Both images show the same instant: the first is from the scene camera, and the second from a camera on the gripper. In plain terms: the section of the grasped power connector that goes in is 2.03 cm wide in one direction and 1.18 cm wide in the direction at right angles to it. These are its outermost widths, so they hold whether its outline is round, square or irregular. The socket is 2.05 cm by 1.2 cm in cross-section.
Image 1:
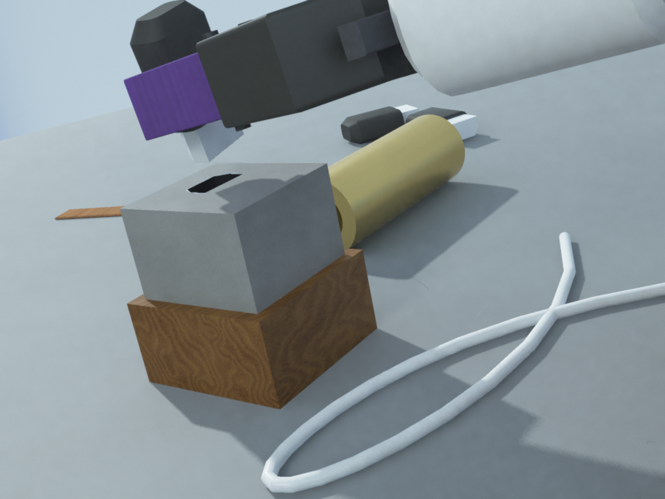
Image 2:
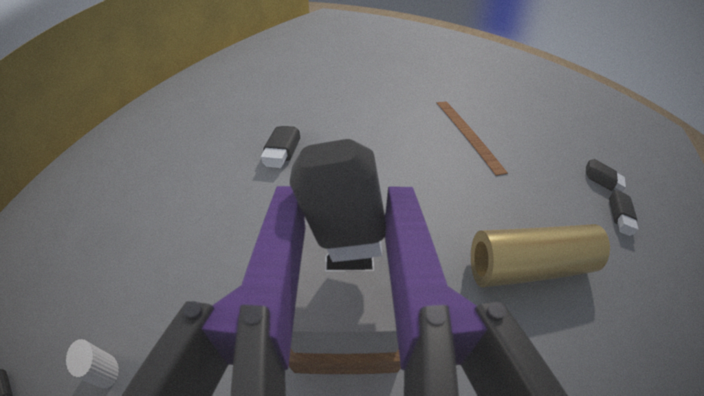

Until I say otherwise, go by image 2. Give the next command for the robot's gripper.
Tilt the grasped power connector's back end 11° to the right, pivoting on its tip. Move the grasped power connector 0.32 cm to the left and 0.19 cm away from the viewer. Then guide it straight in.
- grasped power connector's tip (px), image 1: (214, 148)
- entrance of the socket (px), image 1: (212, 183)
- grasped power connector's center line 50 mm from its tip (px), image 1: (161, 12)
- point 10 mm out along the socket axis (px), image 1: (206, 156)
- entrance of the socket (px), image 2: (349, 258)
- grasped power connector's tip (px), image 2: (356, 247)
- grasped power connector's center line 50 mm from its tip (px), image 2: (327, 154)
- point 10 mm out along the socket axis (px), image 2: (349, 246)
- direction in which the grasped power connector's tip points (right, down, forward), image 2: [0.18, 0.67, 0.72]
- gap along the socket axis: 1.19 cm
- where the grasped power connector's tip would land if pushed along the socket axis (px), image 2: (356, 262)
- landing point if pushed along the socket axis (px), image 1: (222, 180)
